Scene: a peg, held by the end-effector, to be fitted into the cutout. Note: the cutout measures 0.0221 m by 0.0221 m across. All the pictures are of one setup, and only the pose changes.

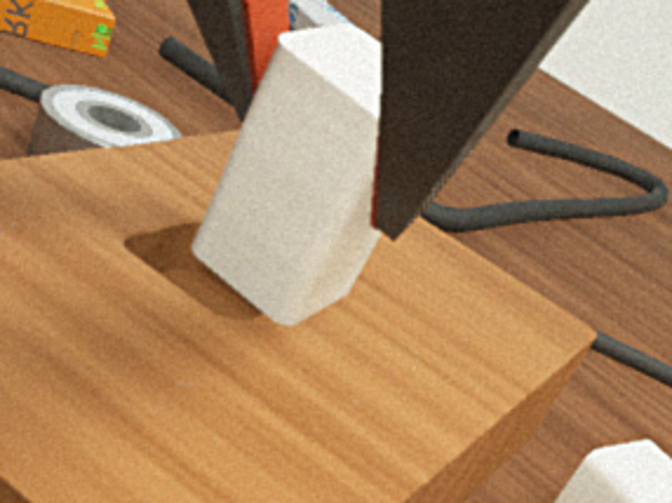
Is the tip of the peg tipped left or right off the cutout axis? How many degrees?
Left, 2.9°

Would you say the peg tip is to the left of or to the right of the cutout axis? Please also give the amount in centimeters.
Right, 0.75 cm

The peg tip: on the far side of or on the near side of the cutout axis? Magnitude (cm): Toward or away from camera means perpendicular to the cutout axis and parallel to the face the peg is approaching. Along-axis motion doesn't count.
Far side, 0.20 cm
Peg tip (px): [272, 268]
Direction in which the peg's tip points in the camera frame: [-0.41, 0.67, 0.61]

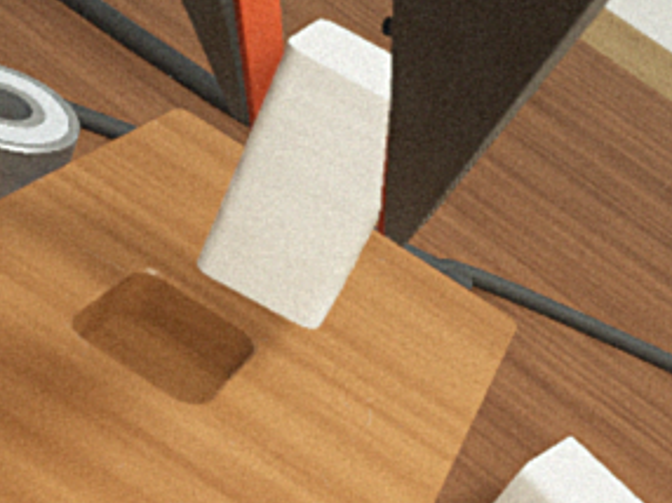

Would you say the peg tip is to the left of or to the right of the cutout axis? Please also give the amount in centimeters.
Right, 1.01 cm

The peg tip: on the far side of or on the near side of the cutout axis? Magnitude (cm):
Far side, 0.93 cm
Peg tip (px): [273, 273]
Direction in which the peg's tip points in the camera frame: [-0.41, 0.73, 0.54]

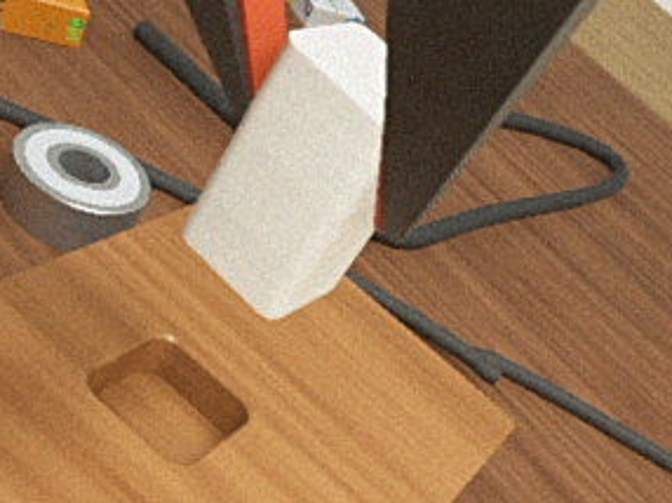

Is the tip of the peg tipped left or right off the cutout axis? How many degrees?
Left, 3.0°

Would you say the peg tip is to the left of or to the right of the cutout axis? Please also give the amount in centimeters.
Right, 0.19 cm

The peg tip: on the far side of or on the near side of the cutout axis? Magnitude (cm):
Far side, 0.36 cm
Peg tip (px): [260, 258]
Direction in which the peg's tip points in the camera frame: [-0.49, 0.61, 0.62]

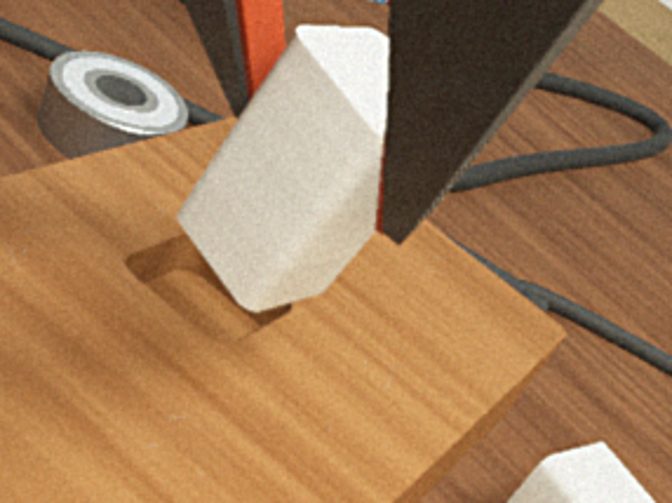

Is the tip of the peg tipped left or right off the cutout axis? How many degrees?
Left, 9.4°

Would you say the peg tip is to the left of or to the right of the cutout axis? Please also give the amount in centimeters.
Right, 0.38 cm

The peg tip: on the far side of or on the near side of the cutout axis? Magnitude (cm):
Near side, 0.53 cm
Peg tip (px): [253, 251]
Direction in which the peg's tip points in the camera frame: [-0.54, 0.55, 0.63]
